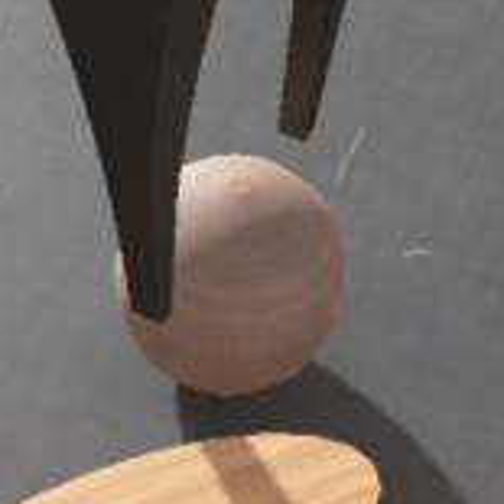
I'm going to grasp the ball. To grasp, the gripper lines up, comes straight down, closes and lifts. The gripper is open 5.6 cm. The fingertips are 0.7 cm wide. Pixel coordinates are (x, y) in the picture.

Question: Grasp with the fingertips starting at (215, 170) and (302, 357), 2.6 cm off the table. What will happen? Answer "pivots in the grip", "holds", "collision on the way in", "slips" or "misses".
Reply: holds
